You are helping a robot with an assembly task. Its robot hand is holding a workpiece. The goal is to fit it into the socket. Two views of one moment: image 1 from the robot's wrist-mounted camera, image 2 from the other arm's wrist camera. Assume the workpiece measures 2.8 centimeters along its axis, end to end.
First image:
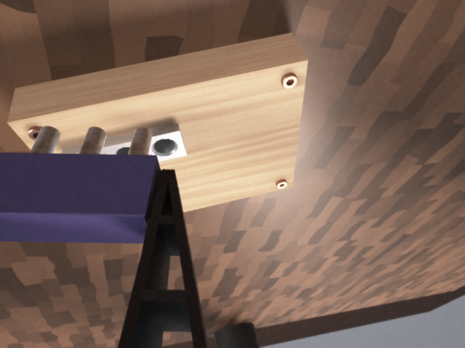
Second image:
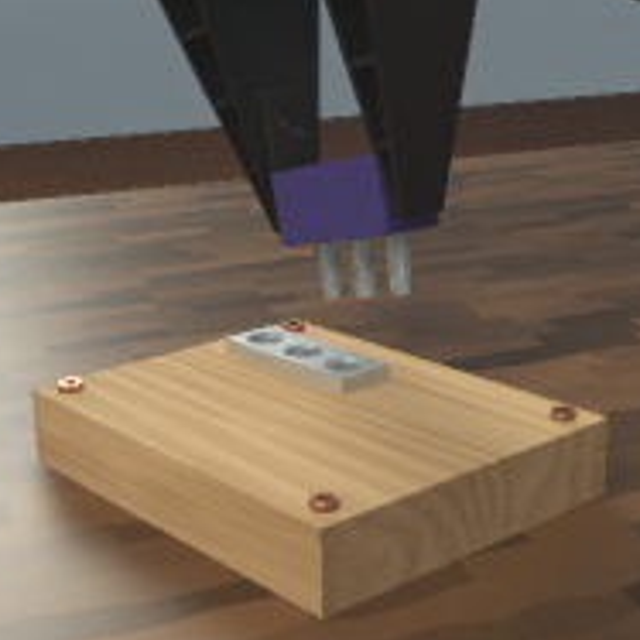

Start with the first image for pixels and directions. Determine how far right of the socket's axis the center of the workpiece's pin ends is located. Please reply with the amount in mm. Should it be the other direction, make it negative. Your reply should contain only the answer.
-8.1
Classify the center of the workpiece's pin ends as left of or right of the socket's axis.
Left
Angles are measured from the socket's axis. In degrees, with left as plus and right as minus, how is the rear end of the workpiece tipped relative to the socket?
+13°
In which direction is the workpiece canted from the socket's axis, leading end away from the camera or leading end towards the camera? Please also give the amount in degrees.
4° towards
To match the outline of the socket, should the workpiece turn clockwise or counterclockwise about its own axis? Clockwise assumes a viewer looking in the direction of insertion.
Counterclockwise
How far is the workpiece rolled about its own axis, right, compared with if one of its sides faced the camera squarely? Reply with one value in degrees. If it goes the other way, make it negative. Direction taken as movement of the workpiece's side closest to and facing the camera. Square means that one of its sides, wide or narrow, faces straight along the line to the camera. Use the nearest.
-29
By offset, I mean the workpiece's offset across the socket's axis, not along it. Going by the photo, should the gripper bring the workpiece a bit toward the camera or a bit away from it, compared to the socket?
A bit away from the camera, 17.1 mm.
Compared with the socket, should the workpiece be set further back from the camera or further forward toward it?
Further back
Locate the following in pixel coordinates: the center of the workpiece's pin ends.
[97, 132]
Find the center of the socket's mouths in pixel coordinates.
[127, 155]
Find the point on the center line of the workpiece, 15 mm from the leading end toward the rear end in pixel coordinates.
[80, 179]
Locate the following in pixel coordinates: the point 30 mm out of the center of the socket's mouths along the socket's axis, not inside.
[132, 240]
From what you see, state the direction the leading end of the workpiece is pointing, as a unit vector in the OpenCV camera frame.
[0.01, -0.80, 0.60]
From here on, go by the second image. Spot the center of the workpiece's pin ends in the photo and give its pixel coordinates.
[367, 296]
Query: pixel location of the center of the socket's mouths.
[304, 350]
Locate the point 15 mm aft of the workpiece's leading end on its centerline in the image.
[355, 223]
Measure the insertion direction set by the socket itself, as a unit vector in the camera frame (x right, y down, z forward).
[0.03, 0.95, 0.32]
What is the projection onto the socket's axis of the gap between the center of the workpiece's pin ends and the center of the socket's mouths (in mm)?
7.1
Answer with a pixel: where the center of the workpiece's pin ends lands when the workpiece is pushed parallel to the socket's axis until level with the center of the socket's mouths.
[367, 329]
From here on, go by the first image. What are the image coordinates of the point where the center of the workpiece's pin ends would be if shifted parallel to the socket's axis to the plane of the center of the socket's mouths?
[97, 114]
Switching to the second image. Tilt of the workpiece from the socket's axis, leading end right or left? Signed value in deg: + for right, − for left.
8
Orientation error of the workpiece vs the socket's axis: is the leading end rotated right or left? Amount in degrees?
8° right
